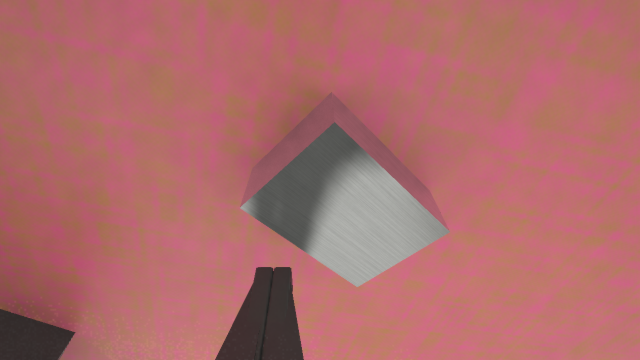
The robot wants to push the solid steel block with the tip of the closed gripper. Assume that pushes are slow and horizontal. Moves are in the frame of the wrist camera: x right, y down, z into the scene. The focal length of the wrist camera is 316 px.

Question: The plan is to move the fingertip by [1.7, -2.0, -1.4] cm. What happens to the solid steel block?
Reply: It slides along with almost no turn.
